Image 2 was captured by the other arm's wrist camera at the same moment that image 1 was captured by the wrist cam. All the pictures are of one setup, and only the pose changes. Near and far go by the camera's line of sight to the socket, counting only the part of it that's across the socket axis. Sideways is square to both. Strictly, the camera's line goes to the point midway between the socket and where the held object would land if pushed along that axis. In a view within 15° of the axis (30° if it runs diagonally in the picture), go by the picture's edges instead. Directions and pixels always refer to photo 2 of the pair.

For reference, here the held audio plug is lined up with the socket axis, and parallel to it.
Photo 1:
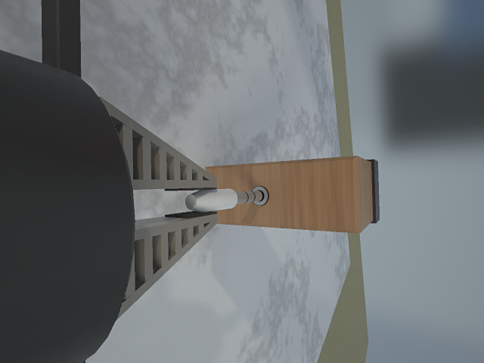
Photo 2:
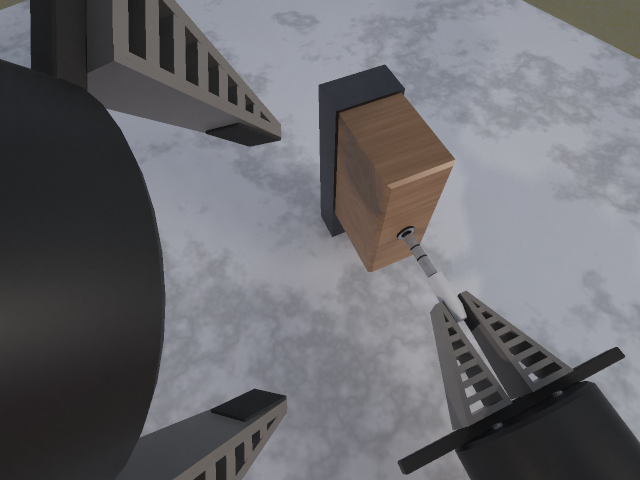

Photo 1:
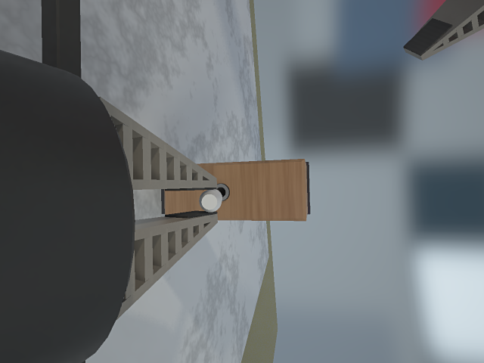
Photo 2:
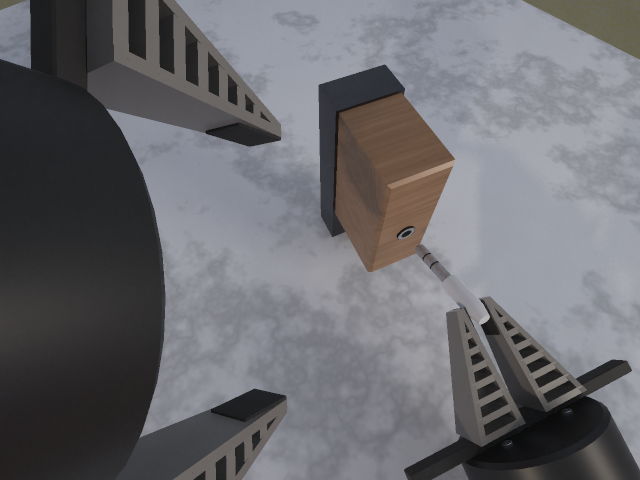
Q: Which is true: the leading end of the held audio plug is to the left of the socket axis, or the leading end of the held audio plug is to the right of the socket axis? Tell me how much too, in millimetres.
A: 1.6 mm right

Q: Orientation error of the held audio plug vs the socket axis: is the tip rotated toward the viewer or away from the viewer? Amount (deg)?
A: 16° away
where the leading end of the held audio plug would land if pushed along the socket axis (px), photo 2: (408, 232)

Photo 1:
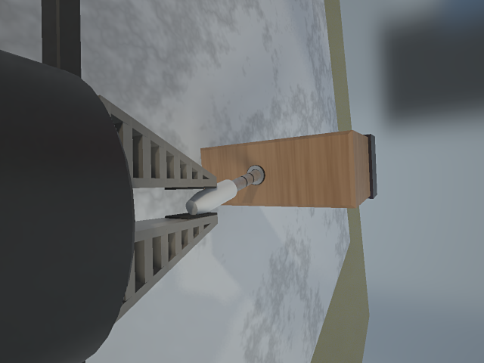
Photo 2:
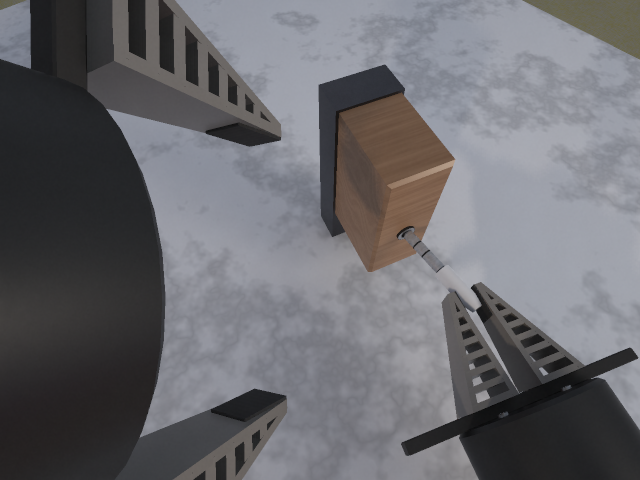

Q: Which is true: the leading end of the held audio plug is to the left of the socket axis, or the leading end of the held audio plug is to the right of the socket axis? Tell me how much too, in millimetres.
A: 0.4 mm right

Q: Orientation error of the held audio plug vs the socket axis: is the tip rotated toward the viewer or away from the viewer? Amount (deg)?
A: 5° toward
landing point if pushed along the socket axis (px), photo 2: (406, 232)

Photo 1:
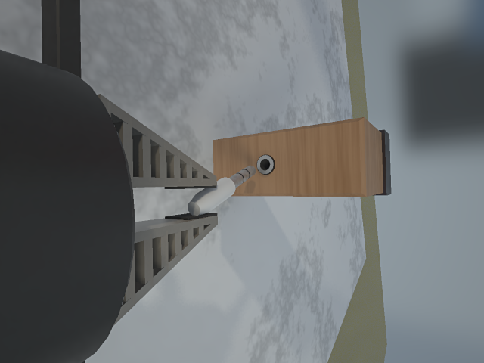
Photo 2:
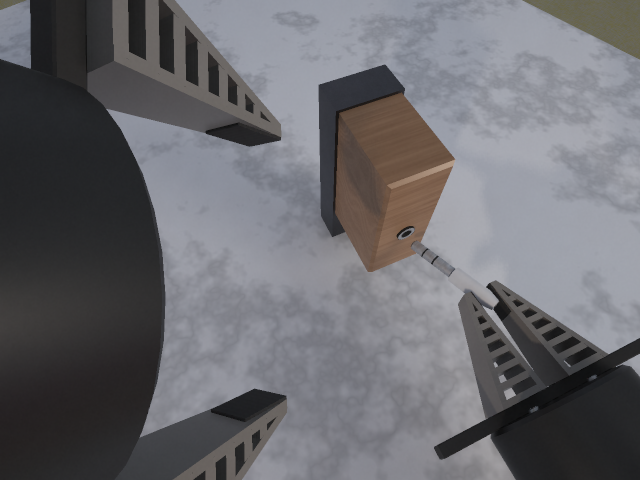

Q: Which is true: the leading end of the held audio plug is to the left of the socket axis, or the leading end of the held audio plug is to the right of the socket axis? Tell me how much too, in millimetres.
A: 0.2 mm right
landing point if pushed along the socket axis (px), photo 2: (408, 237)

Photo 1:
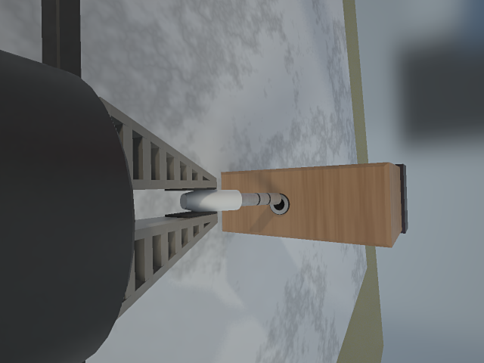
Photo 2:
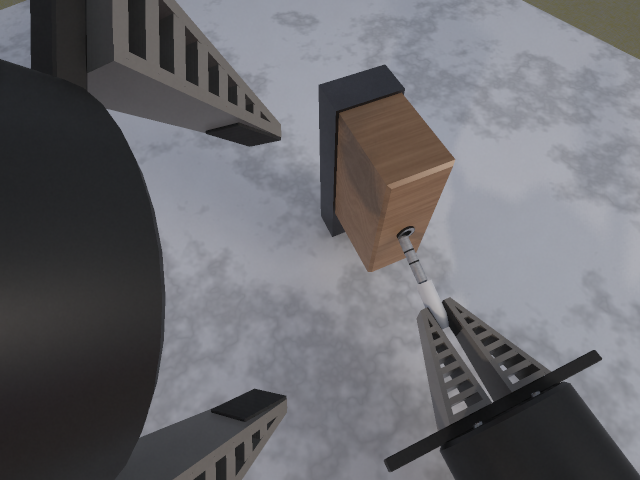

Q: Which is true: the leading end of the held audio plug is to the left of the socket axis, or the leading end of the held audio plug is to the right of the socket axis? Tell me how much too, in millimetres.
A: 2.9 mm left

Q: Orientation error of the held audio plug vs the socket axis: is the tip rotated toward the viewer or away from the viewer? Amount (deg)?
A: 14° toward
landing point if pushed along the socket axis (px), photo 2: (401, 235)

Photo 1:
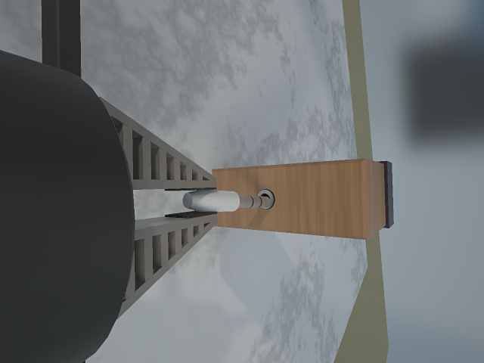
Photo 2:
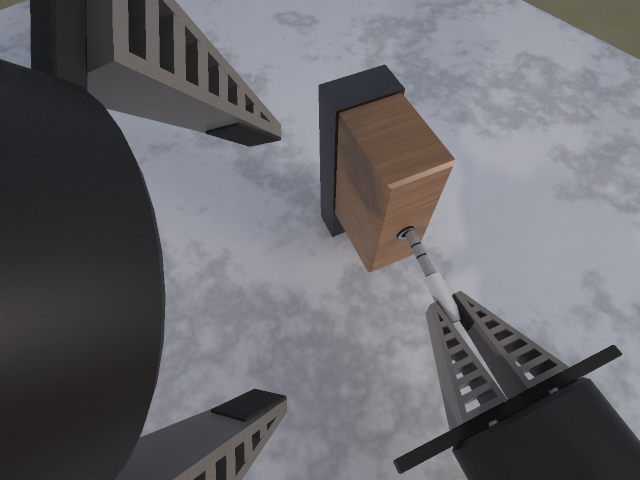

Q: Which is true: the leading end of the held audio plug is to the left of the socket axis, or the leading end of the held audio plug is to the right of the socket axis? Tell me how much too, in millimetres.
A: 2.0 mm right

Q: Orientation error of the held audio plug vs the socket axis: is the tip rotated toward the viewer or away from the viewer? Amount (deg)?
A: 2° toward
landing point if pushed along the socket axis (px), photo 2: (409, 231)
